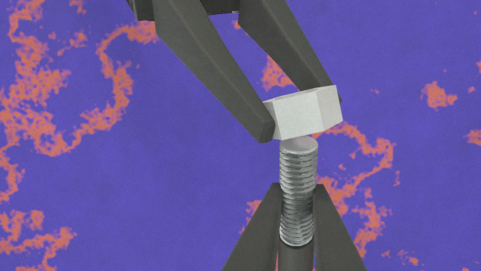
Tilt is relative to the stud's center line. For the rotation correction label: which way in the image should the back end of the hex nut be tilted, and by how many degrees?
Right, 15°

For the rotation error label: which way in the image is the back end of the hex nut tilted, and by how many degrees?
Left, 15°

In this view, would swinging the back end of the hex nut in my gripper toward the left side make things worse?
Yes

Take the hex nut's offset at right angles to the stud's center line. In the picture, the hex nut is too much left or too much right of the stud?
Too much right

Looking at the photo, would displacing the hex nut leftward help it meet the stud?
Yes

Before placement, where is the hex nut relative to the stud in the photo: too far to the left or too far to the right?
It's too far to the right.

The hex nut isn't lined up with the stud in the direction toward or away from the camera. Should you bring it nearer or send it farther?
Farther

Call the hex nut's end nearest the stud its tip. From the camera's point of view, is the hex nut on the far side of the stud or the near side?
The near side

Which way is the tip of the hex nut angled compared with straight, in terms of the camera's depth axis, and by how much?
Toward the camera, 15°

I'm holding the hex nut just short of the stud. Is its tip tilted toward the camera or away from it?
Toward the camera.
